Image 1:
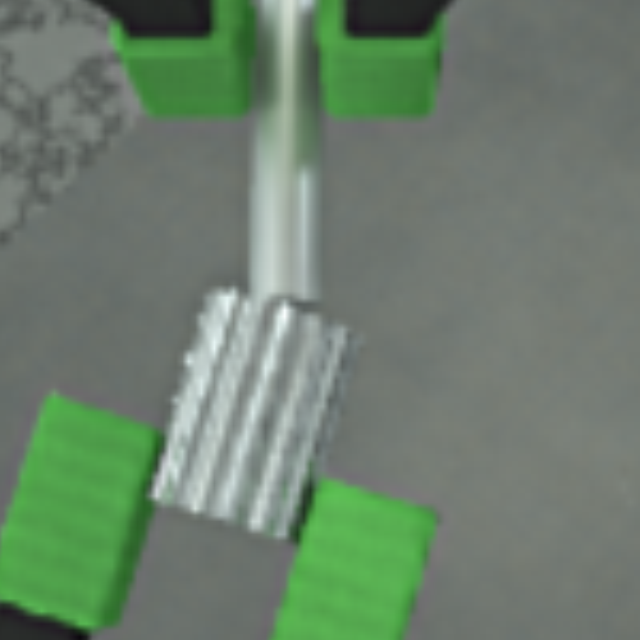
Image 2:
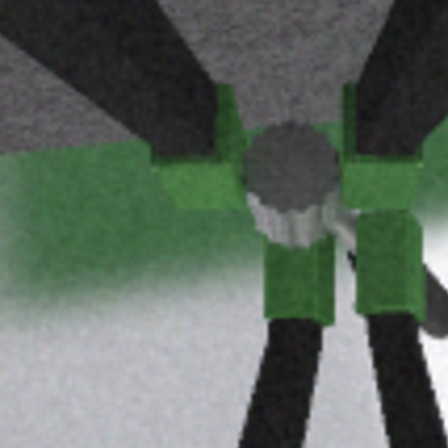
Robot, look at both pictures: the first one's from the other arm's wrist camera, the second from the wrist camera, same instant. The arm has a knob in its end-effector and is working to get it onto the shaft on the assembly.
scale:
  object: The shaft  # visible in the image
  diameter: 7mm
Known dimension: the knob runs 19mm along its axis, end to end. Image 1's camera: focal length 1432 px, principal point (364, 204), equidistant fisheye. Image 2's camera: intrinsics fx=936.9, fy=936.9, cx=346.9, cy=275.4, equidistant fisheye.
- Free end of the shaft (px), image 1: (285, 305)
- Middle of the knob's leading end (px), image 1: (286, 318)
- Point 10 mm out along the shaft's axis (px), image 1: (284, 411)
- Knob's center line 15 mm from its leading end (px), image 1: (237, 477)
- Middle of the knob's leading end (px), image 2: (296, 206)
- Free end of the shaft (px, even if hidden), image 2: (303, 179)
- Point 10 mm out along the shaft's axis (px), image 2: (283, 159)
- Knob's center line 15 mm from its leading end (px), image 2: (291, 175)
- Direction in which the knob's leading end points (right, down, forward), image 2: [-0.01, 0.24, 0.97]
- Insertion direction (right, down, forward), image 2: [0.28, 0.22, 0.93]
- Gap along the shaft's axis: 2 mm
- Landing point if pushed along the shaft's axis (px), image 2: (301, 210)
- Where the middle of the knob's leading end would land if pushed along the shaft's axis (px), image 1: (287, 294)

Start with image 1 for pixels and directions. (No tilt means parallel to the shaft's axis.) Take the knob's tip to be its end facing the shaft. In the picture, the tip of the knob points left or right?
right

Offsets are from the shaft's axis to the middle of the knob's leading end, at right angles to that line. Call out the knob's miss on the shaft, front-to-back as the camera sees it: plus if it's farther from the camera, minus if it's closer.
-5 mm

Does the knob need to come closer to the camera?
No.
